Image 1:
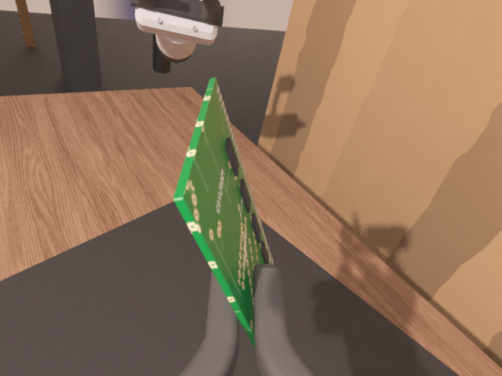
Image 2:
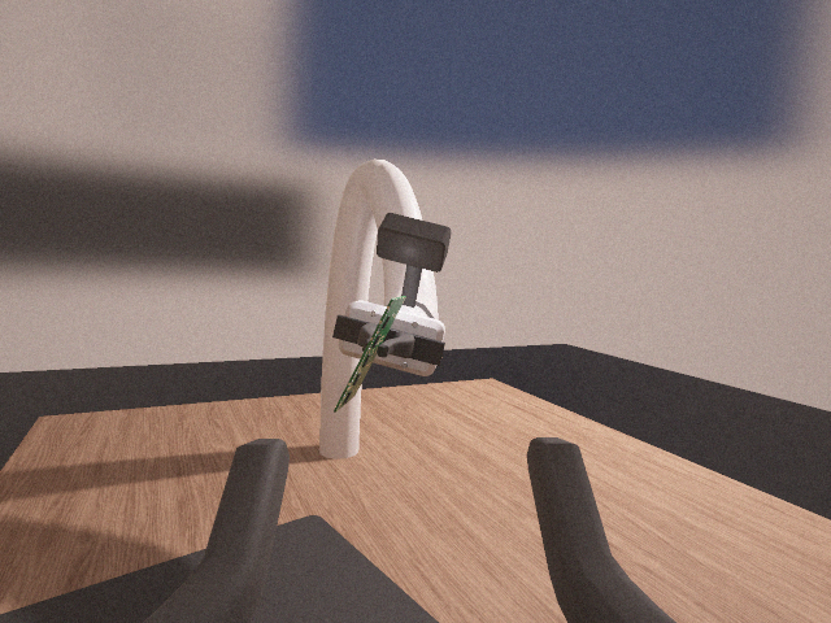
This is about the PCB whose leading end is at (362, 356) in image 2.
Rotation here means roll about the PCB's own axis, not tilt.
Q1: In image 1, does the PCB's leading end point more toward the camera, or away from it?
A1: away
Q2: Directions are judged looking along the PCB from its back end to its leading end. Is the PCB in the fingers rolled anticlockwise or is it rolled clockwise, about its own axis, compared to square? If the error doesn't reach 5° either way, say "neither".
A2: anticlockwise
